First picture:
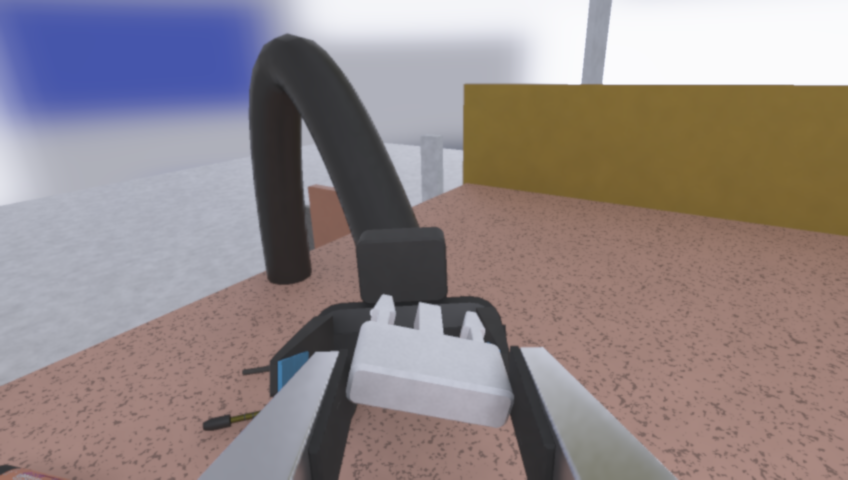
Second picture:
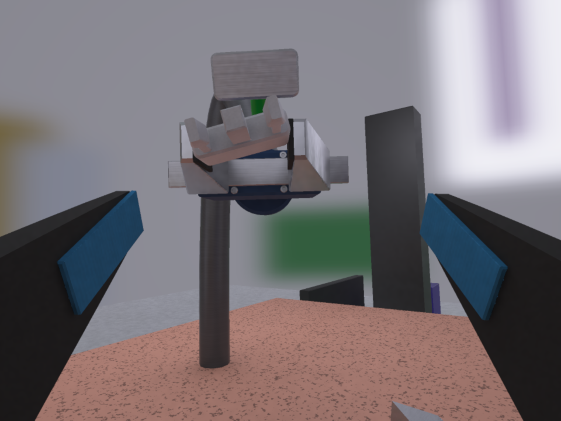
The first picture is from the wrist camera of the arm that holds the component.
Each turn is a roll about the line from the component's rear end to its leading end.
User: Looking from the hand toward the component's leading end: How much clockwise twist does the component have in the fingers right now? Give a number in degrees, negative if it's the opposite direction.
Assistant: 14

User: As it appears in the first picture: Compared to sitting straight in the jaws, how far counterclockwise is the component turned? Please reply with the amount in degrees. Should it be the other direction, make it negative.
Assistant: -14

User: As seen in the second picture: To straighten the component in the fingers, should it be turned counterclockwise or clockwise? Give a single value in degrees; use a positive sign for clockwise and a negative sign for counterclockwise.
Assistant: 14

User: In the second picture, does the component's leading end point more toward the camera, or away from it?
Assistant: toward
